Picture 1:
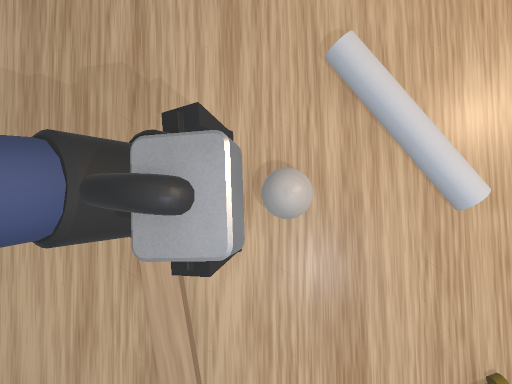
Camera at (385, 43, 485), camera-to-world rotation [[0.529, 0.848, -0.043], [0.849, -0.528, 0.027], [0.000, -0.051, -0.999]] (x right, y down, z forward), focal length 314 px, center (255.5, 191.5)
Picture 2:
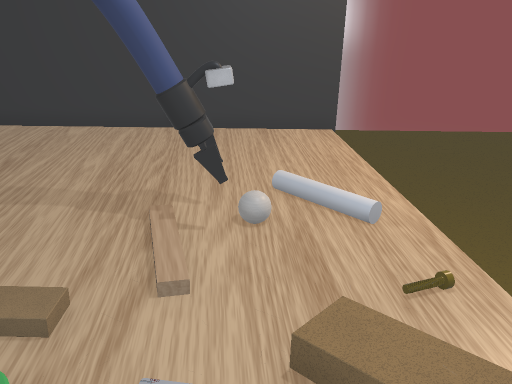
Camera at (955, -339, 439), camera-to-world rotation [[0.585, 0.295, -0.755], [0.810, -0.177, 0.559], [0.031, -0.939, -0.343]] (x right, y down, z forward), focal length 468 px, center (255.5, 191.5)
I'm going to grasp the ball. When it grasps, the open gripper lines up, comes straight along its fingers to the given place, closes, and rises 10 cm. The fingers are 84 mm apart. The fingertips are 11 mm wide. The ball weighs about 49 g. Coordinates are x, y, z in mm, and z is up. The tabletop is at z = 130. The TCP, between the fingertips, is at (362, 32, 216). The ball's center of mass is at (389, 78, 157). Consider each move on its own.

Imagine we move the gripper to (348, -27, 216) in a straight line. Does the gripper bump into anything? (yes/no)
no

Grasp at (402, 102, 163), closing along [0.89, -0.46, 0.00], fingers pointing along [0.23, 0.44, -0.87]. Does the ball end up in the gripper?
No.

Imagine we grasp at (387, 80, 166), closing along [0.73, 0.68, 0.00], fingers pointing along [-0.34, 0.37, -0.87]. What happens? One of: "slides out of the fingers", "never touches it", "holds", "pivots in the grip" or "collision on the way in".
holds

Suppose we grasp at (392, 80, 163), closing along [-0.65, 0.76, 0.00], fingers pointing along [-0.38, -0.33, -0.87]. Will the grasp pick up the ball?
Yes

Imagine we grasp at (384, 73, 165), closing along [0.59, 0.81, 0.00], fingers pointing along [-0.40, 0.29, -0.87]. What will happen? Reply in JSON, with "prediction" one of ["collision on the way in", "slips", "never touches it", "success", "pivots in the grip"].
{"prediction": "success"}

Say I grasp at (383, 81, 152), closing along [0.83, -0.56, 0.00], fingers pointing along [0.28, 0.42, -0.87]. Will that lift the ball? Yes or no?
Yes
